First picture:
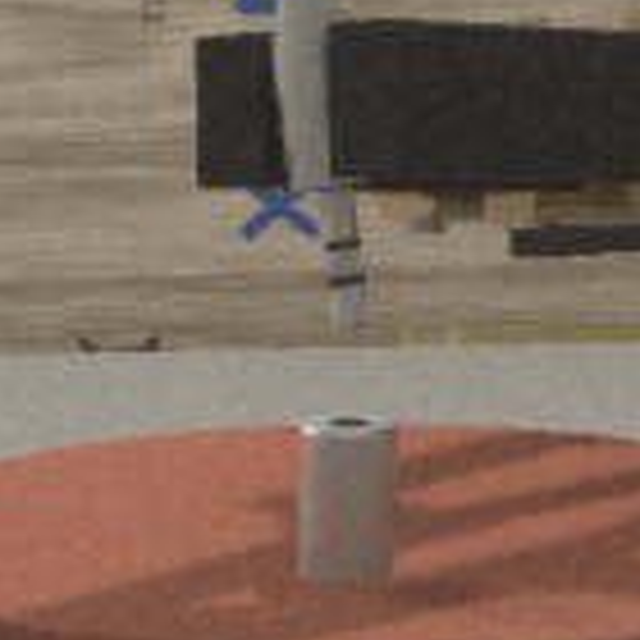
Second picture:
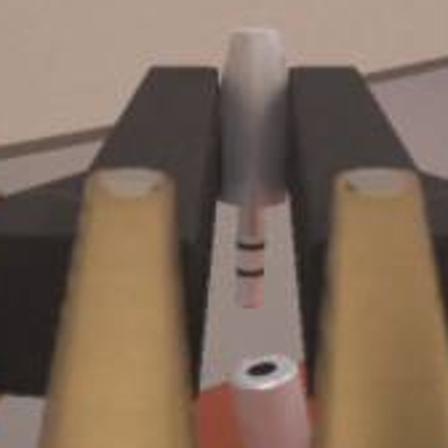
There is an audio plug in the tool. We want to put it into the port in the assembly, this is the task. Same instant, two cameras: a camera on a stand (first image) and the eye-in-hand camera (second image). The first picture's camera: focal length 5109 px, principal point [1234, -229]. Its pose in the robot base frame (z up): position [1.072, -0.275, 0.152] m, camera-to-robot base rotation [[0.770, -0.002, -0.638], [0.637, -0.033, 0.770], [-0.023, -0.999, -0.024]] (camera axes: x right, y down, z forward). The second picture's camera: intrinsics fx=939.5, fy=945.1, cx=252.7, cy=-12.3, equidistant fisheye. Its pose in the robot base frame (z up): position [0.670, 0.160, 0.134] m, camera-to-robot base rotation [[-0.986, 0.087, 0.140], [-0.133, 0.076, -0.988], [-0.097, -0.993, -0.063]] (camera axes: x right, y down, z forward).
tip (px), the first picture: [353, 328]
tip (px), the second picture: [249, 304]

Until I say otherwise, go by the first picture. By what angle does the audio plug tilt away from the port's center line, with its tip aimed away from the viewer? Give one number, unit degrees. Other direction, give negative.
-8

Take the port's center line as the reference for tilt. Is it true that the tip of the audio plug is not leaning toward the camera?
No
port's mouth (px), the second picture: [261, 369]
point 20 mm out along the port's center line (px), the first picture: [355, 220]
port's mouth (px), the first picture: [350, 423]
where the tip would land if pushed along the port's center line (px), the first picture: [350, 423]

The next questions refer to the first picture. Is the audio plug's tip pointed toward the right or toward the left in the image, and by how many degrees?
Toward the right, 9°
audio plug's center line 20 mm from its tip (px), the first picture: [326, 124]
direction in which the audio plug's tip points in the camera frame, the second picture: [-0.03, 1.00, 0.05]
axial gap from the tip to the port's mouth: 9.4 mm
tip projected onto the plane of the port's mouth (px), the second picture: [261, 369]
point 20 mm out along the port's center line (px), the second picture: [233, 225]
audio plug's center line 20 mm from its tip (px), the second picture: [253, 150]
